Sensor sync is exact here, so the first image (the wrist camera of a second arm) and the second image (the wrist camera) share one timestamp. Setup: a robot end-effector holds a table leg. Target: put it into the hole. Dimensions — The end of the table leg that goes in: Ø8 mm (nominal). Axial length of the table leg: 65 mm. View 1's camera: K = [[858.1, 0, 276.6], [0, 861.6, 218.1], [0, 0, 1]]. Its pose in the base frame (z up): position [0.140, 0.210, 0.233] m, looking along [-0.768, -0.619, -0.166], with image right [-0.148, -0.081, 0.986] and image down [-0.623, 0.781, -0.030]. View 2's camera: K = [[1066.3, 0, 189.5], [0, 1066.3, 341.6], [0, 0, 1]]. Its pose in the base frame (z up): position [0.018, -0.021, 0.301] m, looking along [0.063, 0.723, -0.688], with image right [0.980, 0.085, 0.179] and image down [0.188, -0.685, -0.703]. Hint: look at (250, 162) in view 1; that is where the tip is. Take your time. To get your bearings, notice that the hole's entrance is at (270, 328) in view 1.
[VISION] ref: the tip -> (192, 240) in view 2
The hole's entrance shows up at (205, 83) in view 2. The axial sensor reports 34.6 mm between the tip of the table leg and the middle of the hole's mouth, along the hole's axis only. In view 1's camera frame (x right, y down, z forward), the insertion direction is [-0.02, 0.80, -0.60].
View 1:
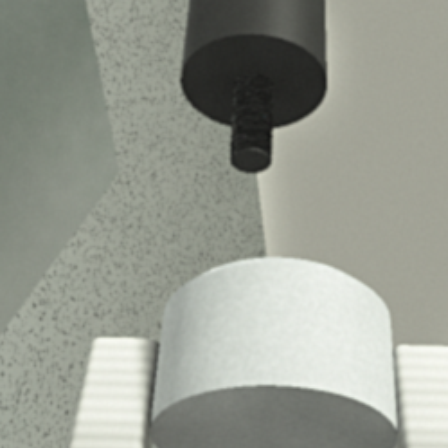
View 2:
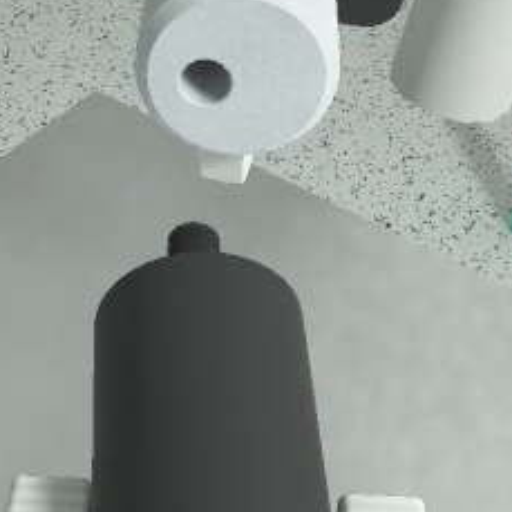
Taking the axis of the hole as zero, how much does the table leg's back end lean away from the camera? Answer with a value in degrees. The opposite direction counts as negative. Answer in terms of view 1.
-6

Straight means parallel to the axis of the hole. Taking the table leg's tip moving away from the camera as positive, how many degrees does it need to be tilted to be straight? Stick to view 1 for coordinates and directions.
-6°

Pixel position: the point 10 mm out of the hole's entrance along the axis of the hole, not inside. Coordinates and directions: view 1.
(272, 275)

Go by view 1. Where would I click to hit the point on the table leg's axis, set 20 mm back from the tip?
(254, 78)

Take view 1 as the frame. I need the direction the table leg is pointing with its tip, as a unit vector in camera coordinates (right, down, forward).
[-0.02, 0.86, -0.52]

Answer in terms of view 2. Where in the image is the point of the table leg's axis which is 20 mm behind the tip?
(199, 338)

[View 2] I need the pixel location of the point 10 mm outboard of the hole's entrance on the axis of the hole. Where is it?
(202, 118)

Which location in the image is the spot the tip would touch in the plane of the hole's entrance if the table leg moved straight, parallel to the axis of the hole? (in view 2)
(204, 106)

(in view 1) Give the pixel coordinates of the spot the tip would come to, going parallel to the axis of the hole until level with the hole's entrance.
(242, 327)
